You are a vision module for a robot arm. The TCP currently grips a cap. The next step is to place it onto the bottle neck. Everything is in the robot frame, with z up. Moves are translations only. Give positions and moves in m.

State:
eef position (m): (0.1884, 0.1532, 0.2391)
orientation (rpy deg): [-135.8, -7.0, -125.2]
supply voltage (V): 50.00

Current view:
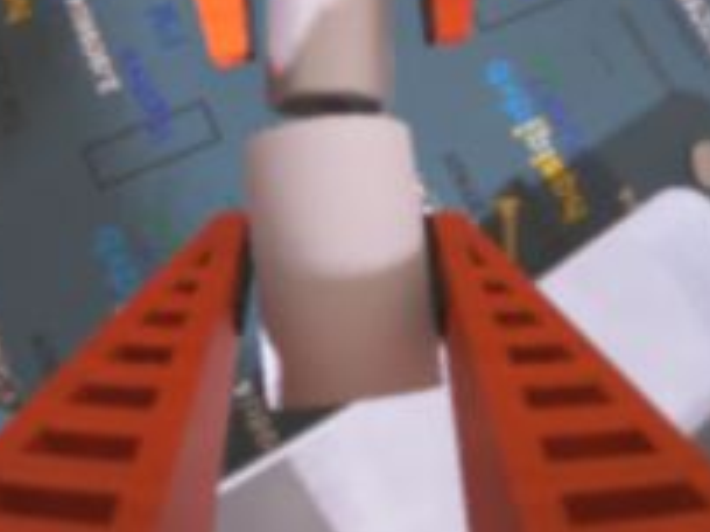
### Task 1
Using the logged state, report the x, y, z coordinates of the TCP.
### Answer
(0.1884, 0.1532, 0.2391)

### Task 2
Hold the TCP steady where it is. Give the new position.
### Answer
(0.1884, 0.1532, 0.2391)
